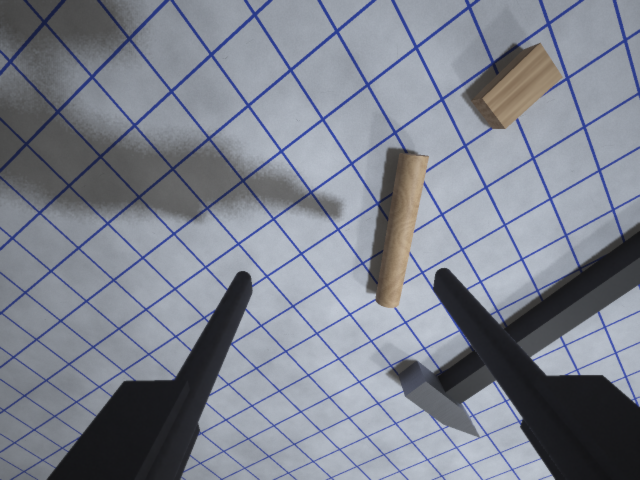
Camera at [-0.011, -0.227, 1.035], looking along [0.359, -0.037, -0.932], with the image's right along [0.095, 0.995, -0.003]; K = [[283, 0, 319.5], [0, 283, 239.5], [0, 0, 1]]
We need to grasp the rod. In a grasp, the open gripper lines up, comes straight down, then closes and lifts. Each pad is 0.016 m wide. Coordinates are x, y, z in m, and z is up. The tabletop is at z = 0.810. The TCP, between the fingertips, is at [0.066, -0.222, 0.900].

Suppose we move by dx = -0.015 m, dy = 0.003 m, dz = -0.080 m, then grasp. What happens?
A finger hits the rod on the way in.

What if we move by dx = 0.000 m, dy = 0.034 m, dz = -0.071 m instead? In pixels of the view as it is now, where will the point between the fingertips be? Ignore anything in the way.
[379, 232]

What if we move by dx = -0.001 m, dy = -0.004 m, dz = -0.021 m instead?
[334, 263]

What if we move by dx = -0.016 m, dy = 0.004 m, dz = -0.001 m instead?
[348, 253]

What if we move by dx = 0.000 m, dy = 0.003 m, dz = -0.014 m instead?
[345, 270]
